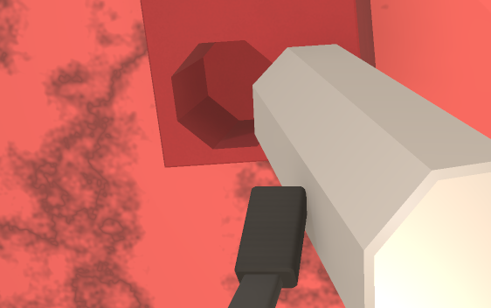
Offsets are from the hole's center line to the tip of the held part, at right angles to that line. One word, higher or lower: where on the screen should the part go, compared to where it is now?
lower
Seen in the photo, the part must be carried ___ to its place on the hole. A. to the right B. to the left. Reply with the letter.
B
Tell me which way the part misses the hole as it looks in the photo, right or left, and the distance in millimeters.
Right, 31.3 millimeters
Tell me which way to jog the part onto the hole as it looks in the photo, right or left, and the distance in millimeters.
Left, 31.3 millimeters
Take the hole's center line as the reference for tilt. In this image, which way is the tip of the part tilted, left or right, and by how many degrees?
Left, 22 degrees
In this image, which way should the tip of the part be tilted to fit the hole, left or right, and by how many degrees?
Right, 22 degrees
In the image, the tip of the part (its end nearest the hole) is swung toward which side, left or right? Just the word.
left
